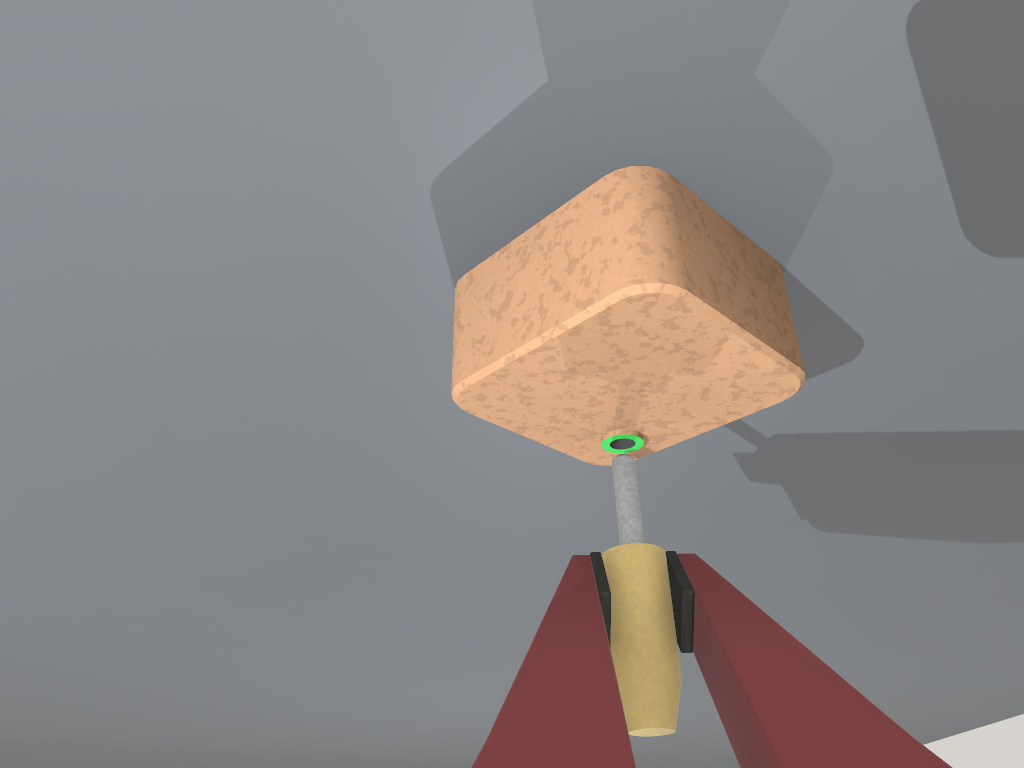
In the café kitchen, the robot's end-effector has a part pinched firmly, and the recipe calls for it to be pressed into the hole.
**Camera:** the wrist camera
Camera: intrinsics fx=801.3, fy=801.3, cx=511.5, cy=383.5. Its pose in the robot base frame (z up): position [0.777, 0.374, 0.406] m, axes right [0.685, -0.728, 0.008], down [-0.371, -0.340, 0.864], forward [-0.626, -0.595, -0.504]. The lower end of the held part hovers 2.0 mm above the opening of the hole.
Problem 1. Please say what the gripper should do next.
Swing the part's rear end 2° further from the camera, pivoting on its tip. Move the part 1.4 mm nearer to the camera. Then slide it straight in.
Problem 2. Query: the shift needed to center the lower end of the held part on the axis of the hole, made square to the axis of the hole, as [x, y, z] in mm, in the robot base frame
[1.0, 1.0, 0.0]
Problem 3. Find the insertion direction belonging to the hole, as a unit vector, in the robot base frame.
[0.00, 0.00, -1.00]
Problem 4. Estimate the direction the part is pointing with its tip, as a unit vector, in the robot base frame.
[-0.04, -0.02, -1.00]
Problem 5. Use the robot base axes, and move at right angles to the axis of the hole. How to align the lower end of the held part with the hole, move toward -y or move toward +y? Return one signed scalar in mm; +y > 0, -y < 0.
1.0
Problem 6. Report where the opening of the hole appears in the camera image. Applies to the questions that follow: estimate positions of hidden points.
(622, 444)
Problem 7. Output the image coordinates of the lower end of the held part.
(622, 457)
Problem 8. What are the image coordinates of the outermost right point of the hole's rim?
(635, 443)
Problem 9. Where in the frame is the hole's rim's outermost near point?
(622, 438)
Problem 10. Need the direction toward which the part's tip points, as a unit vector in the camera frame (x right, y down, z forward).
[-0.02, -0.84, 0.54]
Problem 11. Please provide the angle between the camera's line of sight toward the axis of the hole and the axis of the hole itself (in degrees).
64°
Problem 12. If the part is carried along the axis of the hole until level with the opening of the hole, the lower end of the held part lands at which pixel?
(622, 447)
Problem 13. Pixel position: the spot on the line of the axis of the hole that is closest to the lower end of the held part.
(623, 454)
